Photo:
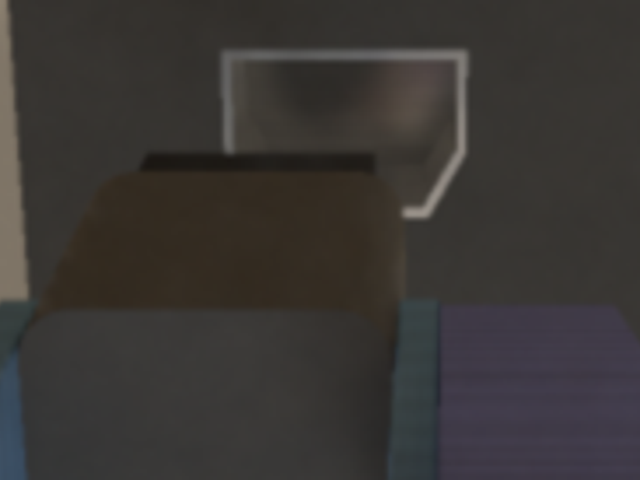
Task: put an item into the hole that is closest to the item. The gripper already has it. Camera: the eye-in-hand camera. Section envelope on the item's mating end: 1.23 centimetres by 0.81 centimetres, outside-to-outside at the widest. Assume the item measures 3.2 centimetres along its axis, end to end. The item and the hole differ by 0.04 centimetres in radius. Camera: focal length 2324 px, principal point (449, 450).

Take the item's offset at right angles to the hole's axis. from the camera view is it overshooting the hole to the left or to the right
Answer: to the left
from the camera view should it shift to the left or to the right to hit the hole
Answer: to the right
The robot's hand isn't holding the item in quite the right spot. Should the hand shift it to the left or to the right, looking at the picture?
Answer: It should shift it to the right.
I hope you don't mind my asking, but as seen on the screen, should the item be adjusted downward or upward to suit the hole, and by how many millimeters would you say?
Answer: Upward, 2.4 mm
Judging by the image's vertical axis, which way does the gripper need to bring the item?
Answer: Up
